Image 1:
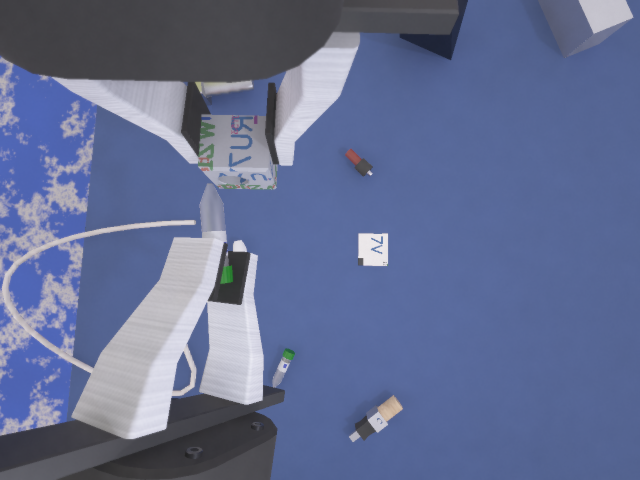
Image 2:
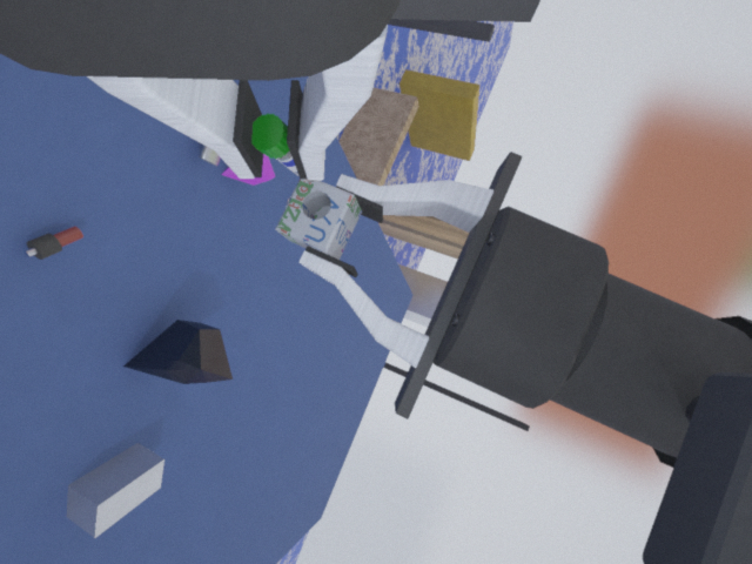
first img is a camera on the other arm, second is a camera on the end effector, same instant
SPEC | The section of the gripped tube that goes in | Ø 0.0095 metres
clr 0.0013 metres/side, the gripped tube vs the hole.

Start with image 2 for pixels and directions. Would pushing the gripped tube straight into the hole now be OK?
No. Swing the gripped tube's tail end 8.1° right and 3.7° up in the image, pivoting on its leading end. Shift the gripped tube 1.3 mm left and 11.2 mm down in the image. Then slide it straight in.
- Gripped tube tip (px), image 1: (209, 184)
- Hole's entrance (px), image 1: (233, 181)
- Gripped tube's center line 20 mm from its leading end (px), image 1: (213, 231)
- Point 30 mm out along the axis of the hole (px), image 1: (229, 254)
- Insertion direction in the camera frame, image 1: [0.02, -0.99, 0.14]
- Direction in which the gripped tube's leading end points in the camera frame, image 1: [-0.10, -0.99, 0.04]
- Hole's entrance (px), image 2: (316, 204)
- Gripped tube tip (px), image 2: (319, 178)
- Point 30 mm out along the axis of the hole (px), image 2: (291, 172)
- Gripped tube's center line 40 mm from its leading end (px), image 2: (268, 133)
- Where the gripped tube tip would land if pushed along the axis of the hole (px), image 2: (319, 178)
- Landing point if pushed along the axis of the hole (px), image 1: (209, 183)
